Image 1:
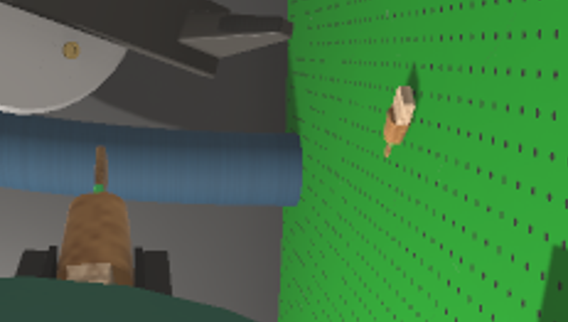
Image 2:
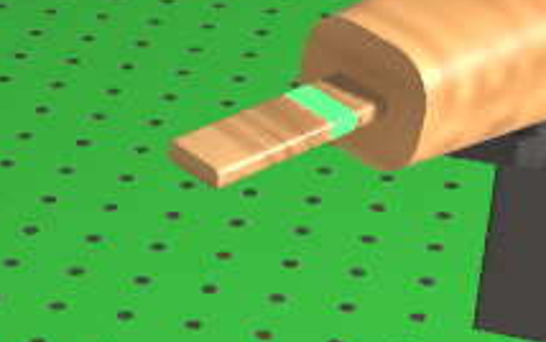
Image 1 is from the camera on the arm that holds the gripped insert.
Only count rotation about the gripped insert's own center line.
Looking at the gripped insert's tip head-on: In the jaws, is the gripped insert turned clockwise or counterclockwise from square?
Clockwise
